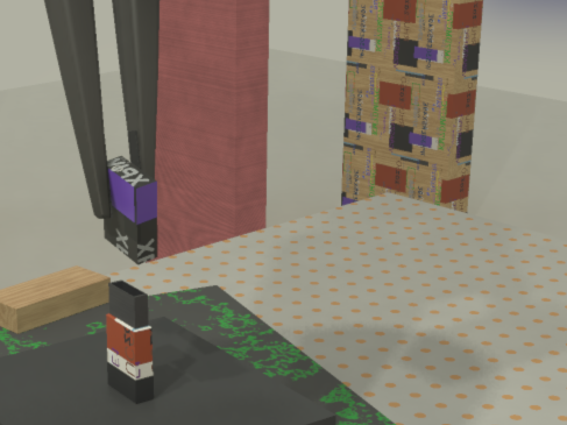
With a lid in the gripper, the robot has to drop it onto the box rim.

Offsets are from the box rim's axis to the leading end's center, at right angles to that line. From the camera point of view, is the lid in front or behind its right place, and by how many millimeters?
In front, 3 mm
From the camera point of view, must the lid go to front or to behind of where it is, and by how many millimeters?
To behind, 3 mm
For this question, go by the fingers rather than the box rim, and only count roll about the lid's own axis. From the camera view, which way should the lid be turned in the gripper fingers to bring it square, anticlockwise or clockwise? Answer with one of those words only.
clockwise
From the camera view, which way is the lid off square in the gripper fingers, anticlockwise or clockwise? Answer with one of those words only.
anticlockwise
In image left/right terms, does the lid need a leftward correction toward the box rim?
Yes
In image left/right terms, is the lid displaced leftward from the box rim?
No
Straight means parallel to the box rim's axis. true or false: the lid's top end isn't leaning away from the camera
true
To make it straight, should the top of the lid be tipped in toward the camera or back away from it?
It should be tipped 15 degrees back away from the camera.
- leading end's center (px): [130, 248]
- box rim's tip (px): [127, 288]
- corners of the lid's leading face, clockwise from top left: [104, 238], [123, 230], [157, 257], [137, 265]
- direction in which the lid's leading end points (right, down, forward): [-0.01, 0.80, 0.60]
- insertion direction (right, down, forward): [0.01, 0.93, 0.37]
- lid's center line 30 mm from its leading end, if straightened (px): [128, 169]
